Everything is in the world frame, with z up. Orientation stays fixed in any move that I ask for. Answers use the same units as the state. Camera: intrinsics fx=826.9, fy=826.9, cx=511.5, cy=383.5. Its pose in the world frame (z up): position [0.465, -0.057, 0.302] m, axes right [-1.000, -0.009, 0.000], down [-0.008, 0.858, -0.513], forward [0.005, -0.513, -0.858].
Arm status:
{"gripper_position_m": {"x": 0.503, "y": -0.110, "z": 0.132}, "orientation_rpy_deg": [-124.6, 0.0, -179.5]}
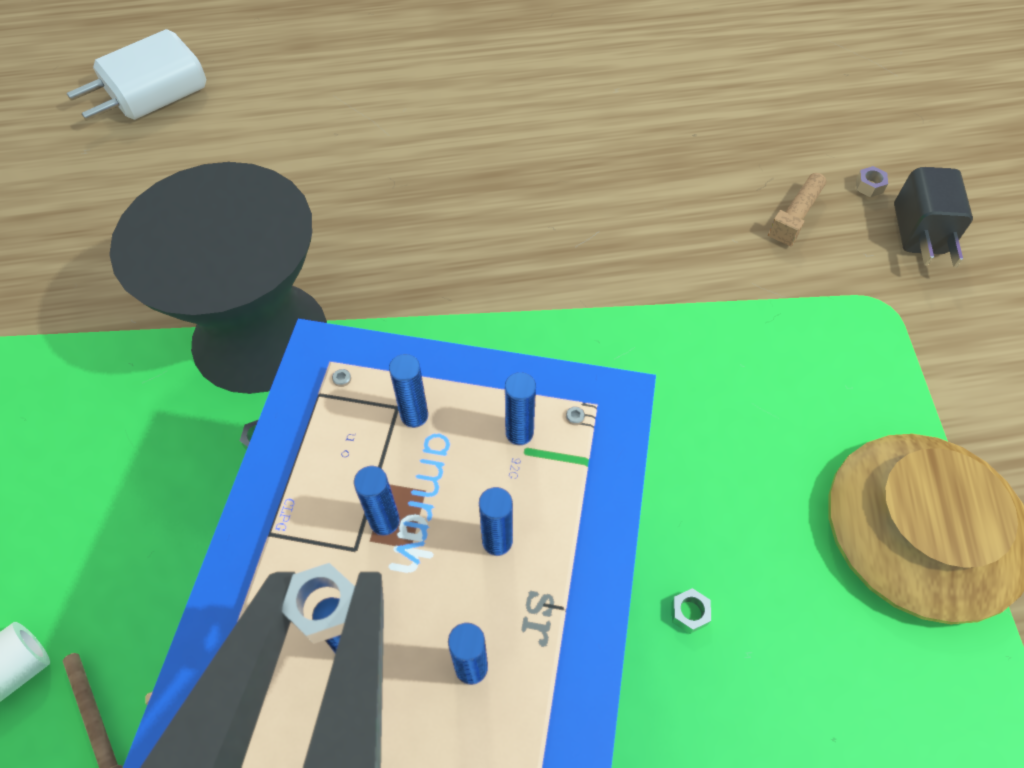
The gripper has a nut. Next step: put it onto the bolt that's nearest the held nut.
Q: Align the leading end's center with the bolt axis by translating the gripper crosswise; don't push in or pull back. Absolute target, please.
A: {"x": 0.503, "y": -0.110, "z": 0.132}
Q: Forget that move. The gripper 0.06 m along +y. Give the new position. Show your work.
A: Now at {"x": 0.503, "y": -0.110, "z": 0.132}
Move by {"x": 0.000, "y": 0.060, "z": 0.000}
x: 0.503 + 0.000 = 0.503
y: -0.110 + 0.060 = -0.050
z: 0.132 + 0.000 = 0.132
=> {"x": 0.503, "y": -0.050, "z": 0.132}
